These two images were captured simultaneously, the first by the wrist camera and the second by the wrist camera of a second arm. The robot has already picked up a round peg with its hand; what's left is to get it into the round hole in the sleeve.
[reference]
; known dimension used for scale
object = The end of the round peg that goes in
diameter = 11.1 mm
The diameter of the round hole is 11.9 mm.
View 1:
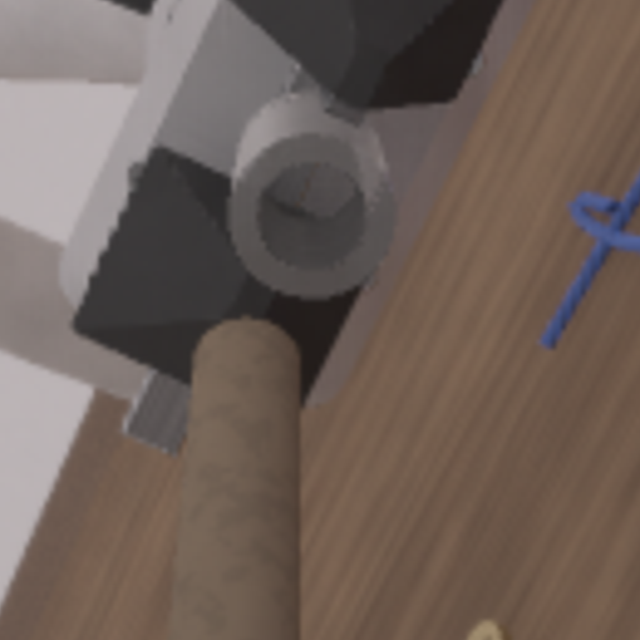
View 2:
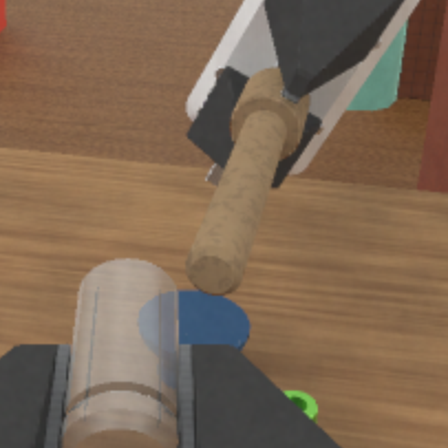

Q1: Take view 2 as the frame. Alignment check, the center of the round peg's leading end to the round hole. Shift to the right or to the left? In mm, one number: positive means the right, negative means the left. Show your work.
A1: Tip at (212, 274), round hole at (128, 297)
Gap along the axis ≈ 5.7 mm
Pushed straight in, it lands at (213, 296)
Its miss has a component of 85.6 px to the right
Scale that way ≈ 5.54 px/mm
Offset = 85.6 / 5.54 = 15.5 mm
Final answer: -15.5

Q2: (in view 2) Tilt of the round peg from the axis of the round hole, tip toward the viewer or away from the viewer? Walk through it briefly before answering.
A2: Tip at (212, 274)
50 mm back along its center line: (255, 156)
If it were straight, that would be at (201, 131)
The difference has a component of 20.9 px away from the viewer
At about 3.55 px/mm, that's 20.9 / 3.55 = 5.9 mm
Its back end leans asin(5.9 / 50) = 7° that way, so its tip points toward the viewer
Final answer: Toward
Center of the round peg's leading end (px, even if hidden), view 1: (247, 357)
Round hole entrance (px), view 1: (312, 216)
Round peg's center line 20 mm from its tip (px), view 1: (242, 468)
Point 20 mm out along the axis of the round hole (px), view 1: (314, 258)
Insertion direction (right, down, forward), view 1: [0.00, -0.18, 0.98]
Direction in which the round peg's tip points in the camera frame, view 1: [0.00, -0.45, 0.89]
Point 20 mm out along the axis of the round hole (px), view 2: (131, 227)
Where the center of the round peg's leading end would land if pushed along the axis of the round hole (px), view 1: (248, 342)

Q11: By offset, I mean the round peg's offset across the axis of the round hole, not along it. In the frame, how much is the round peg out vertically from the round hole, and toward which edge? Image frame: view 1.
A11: 13.9 mm, toward the bottom edge
